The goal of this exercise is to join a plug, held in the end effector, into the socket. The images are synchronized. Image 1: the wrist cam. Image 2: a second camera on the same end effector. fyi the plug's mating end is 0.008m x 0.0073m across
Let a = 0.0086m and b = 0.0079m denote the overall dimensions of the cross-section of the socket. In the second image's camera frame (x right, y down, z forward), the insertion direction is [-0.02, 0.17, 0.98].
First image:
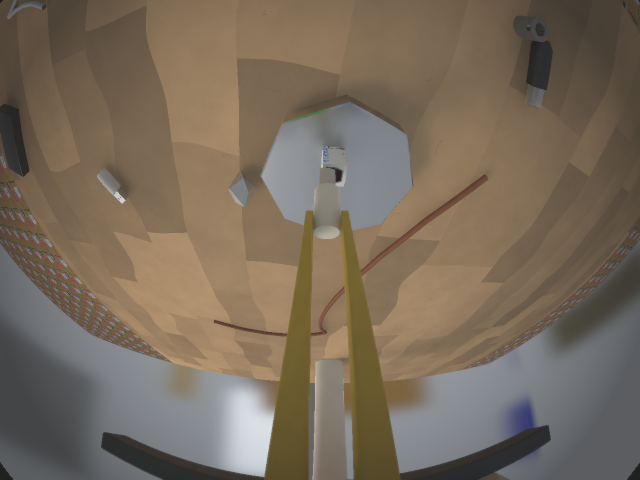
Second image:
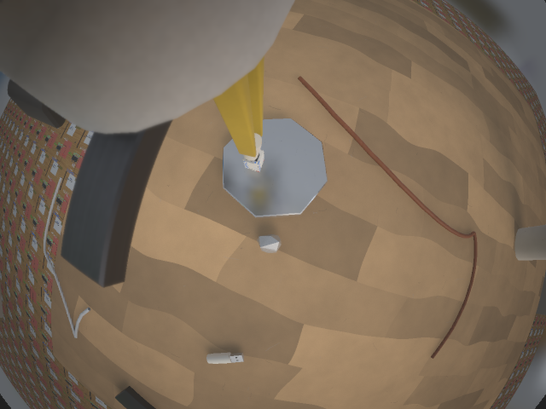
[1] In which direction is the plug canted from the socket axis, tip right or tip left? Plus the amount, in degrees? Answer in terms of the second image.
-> Can't tell exactly from this view: probably between 32° left and 4° left. I'd look again from closer, or from another side.
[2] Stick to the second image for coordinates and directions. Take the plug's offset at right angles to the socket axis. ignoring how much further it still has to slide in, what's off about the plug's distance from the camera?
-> it's too close
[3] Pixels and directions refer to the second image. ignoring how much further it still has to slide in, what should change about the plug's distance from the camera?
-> make it farther
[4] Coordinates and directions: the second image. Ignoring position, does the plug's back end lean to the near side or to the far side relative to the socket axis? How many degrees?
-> Unclear from this view: somewhere between 11° to the near side and 17° to the far side. I'd look again from closer, or from another side.
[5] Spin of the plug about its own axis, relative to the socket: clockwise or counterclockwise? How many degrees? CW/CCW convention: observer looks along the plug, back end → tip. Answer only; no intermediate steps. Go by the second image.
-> Counterclockwise, 4°
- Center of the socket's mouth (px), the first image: [334, 175]
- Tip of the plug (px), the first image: [327, 173]
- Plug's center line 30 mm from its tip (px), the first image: [326, 221]
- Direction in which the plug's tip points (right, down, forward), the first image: [0.03, -0.82, 0.58]
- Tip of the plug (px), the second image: [249, 158]
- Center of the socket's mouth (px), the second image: [253, 154]
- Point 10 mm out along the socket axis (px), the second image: [252, 149]
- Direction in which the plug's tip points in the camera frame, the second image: [-0.17, 0.10, 0.98]
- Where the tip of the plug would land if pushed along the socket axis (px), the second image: [250, 158]
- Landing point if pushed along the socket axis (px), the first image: [327, 172]
